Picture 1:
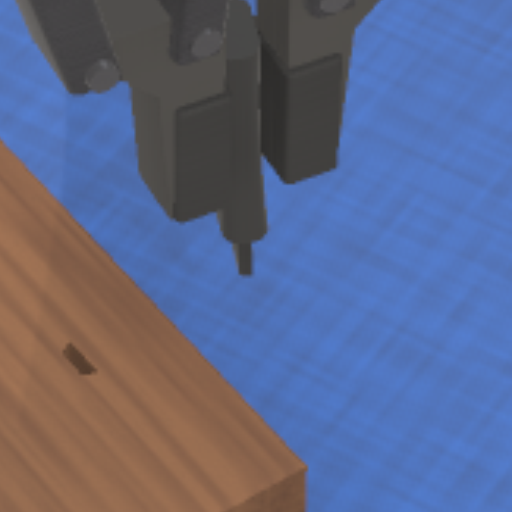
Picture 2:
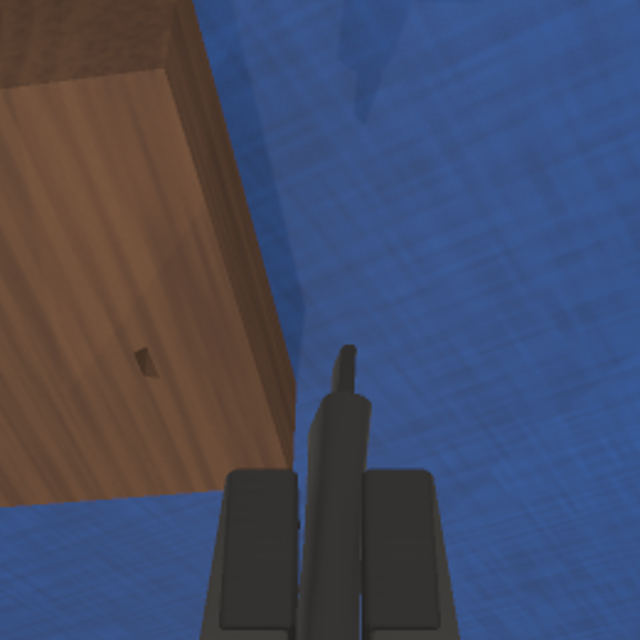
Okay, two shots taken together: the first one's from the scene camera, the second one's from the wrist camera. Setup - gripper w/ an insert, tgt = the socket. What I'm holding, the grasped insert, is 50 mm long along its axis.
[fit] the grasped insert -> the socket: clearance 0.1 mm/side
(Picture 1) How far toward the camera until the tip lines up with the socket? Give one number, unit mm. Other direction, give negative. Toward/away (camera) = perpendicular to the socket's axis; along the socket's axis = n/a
16.4

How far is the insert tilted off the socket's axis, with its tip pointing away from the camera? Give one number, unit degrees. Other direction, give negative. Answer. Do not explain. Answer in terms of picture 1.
1

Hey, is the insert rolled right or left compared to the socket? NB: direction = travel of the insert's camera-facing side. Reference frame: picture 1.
left

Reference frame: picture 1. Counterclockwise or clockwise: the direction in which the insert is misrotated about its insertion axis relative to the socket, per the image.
clockwise

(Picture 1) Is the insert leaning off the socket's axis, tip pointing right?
yes
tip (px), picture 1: [242, 263]
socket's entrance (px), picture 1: [77, 360]
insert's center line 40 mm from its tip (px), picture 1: [233, 76]
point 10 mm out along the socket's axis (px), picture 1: [76, 314]
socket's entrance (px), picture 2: [145, 363]
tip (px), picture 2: [343, 355]
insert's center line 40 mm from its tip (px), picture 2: [327, 606]
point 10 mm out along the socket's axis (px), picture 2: [138, 417]
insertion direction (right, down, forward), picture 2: [0.01, -0.81, 0.59]
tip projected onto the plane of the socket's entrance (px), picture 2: [343, 345]
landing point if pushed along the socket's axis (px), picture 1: [242, 272]
